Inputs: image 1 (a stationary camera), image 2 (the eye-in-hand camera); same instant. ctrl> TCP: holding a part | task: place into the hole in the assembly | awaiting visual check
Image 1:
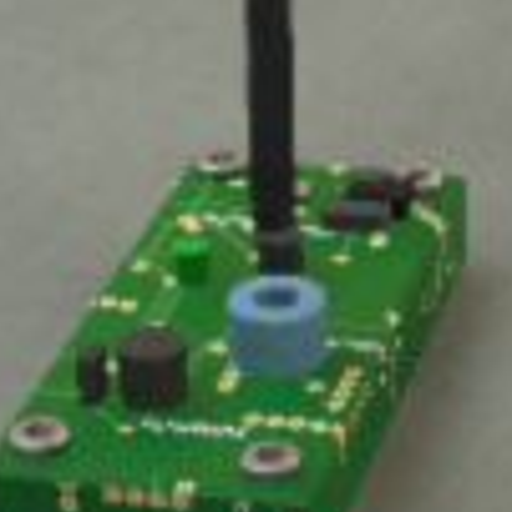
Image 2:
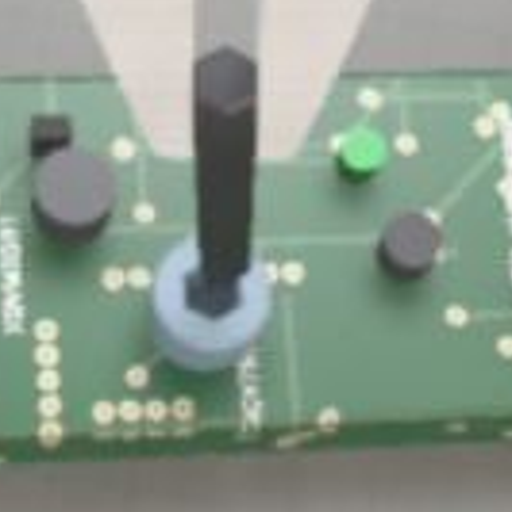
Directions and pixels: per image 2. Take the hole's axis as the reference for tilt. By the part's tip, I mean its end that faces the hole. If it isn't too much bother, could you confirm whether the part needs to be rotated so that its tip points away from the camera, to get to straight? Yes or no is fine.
No

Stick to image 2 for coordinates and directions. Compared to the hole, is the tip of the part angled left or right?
Right.

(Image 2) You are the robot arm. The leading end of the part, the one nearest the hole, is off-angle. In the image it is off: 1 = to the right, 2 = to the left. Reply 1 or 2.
1

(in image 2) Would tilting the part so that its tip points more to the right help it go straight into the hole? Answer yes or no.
no
